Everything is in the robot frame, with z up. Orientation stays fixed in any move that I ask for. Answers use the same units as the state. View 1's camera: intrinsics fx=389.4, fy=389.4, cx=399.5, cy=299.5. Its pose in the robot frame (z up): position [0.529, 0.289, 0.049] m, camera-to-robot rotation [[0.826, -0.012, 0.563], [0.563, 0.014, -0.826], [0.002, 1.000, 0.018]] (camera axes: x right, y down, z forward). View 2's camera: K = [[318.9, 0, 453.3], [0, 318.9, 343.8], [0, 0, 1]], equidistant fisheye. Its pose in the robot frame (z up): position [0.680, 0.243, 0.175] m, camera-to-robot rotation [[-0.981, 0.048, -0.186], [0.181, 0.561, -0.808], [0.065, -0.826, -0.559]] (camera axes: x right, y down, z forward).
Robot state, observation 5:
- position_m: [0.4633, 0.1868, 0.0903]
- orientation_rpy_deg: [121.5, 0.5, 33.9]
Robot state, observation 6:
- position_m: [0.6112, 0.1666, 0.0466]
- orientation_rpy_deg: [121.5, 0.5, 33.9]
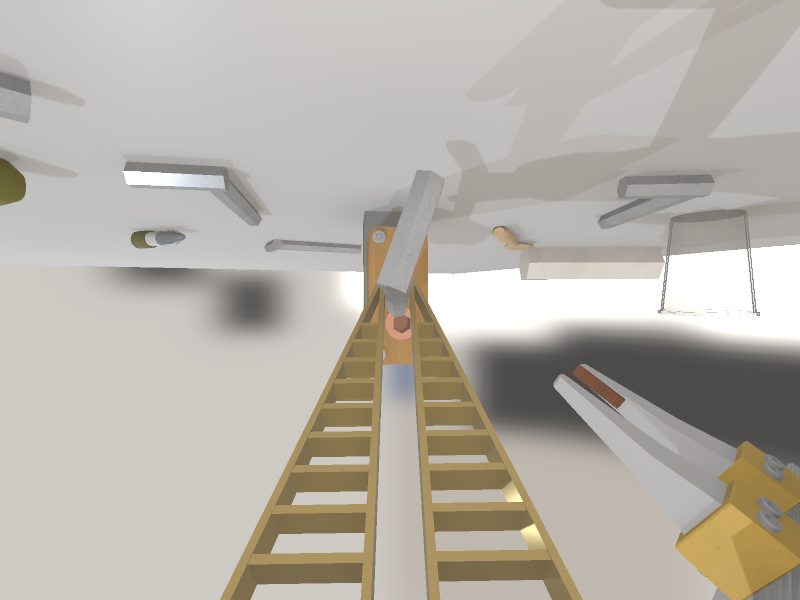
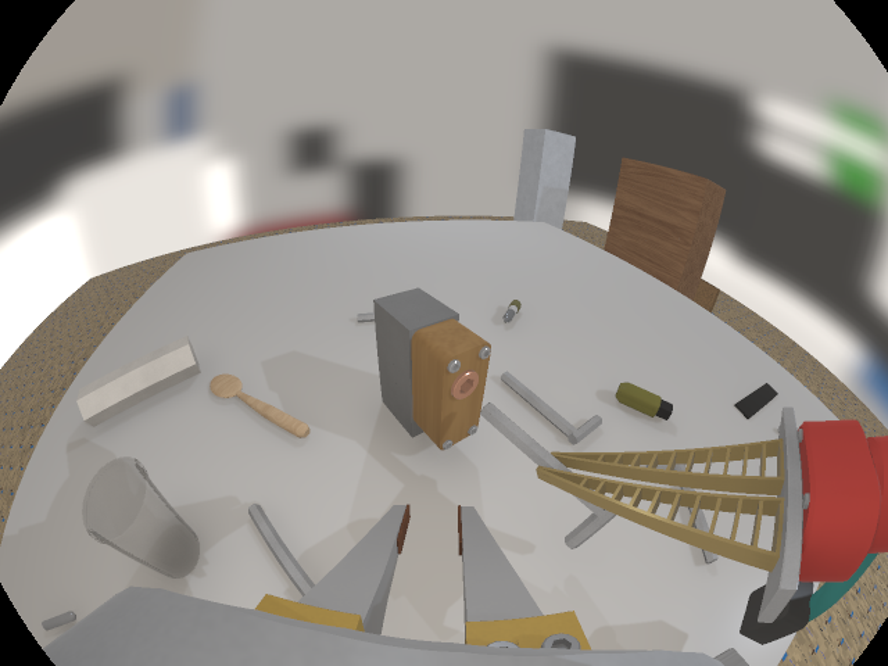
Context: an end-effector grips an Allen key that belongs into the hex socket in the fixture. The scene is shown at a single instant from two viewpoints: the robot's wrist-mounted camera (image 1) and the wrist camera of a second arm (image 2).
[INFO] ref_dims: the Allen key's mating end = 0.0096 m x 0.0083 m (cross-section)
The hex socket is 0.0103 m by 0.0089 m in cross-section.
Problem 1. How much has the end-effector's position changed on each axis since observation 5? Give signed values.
[0.1479, -0.0202, -0.0437]
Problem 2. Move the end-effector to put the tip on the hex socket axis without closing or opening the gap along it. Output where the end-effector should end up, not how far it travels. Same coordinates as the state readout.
[0.6144, 0.1683, 0.0551]
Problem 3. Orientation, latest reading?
[121.5, 0.5, 33.9]
